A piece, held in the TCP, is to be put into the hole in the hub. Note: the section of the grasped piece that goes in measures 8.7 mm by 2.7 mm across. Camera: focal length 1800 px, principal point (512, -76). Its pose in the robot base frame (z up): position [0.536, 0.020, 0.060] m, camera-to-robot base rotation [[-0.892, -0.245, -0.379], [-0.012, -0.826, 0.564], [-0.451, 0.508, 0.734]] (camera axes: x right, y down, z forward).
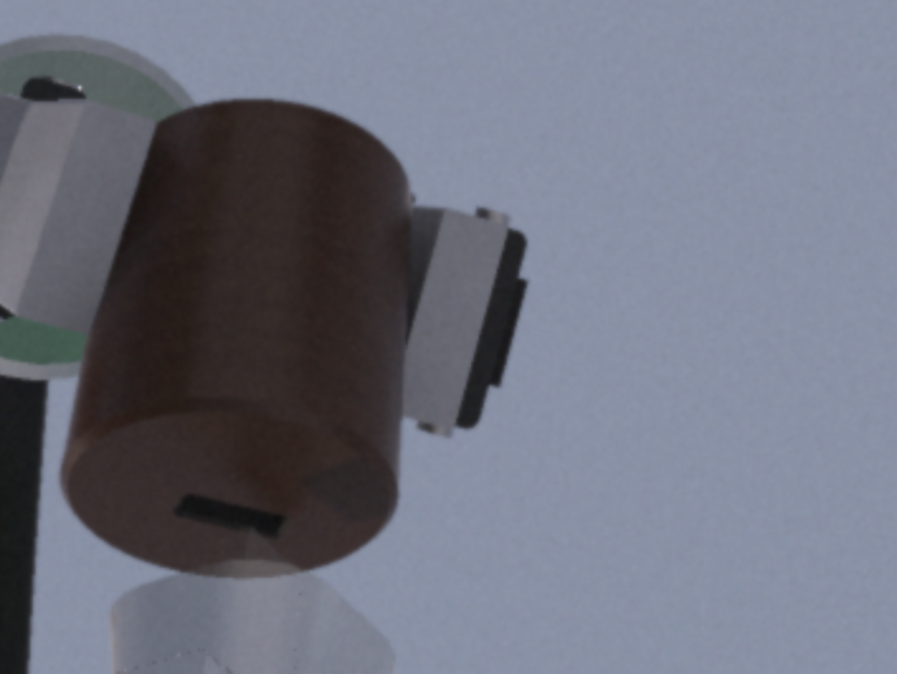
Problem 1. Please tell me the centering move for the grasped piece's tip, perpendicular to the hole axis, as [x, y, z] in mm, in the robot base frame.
[2.9, 0.2, 0.4]
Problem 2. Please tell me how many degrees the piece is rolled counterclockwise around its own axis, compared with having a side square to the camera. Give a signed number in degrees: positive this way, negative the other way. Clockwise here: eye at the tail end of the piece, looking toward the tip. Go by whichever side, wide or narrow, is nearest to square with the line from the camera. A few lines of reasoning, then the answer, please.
Across its tip, its midline runs from (249, 557) to (275, 549)
Square to the camera, that would run from (247, 552) to (277, 554)
So it's rolled about 34° counterclockwise
=> 34
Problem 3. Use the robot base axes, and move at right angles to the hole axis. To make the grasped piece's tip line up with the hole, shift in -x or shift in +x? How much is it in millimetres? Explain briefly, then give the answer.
Move right ≈ -2.9 mm, along [-0.95, -0.04, -0.31]
Move away from the camera ≈ -0.5 mm, along [-0.29, -0.22, 0.93]
x: -2.9 × -0.95 + -0.5 × -0.29 = 2.9 mm
=> +x, 2.9 mm
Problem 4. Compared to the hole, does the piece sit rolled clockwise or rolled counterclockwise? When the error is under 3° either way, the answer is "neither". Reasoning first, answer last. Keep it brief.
Across its tip, its midline runs from (249, 557) to (275, 549)
Matched to the hole, that would run from (257, 560) to (268, 546)
So it's rolled about 38° clockwise
=> Clockwise
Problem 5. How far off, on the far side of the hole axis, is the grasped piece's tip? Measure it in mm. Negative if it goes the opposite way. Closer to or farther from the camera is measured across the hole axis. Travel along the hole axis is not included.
0.5
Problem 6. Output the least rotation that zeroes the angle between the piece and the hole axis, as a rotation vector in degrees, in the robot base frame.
[-2, 0, 0]
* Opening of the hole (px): (232, 516)
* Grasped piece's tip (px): (262, 553)
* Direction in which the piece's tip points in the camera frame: [-0.03, -0.65, 0.76]
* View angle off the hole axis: 61°
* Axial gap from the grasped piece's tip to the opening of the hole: 2.9 mm
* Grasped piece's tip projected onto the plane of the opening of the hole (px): (265, 521)
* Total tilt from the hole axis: 2°
